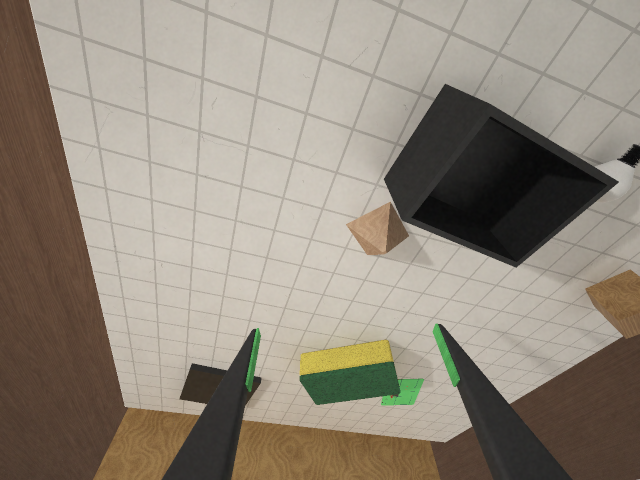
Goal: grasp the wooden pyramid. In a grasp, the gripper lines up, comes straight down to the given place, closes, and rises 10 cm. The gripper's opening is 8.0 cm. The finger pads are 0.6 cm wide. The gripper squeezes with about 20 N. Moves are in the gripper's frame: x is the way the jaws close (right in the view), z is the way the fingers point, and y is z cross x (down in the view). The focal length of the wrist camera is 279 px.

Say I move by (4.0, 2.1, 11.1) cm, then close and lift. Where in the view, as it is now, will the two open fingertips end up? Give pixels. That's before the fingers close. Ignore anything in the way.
(333, 228) and (431, 225)

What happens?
It slips out of the fingers as they lift.
